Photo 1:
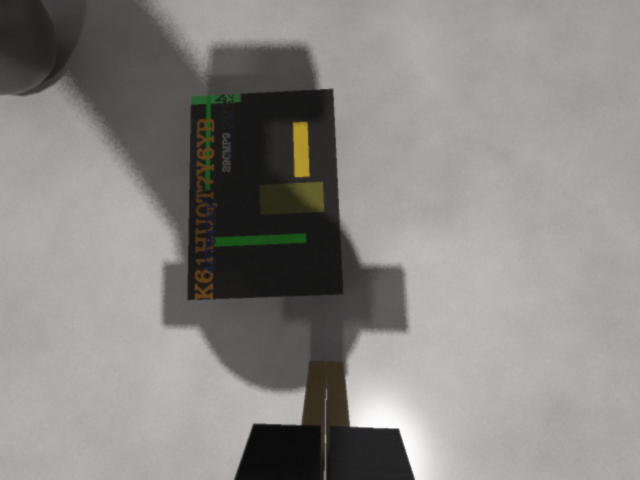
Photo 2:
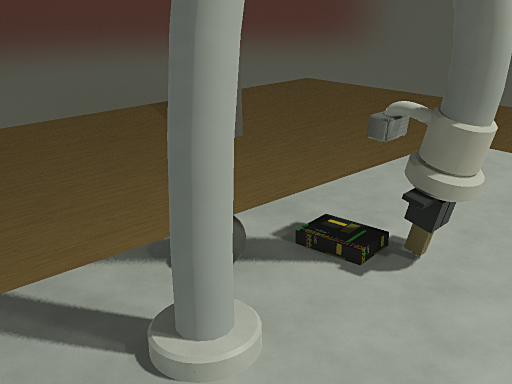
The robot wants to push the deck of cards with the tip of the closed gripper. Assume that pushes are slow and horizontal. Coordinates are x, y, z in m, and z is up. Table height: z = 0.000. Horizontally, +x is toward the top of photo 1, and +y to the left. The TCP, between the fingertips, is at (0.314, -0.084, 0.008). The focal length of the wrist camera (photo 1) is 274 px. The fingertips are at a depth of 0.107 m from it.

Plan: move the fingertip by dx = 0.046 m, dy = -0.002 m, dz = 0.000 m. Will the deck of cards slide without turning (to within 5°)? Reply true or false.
false
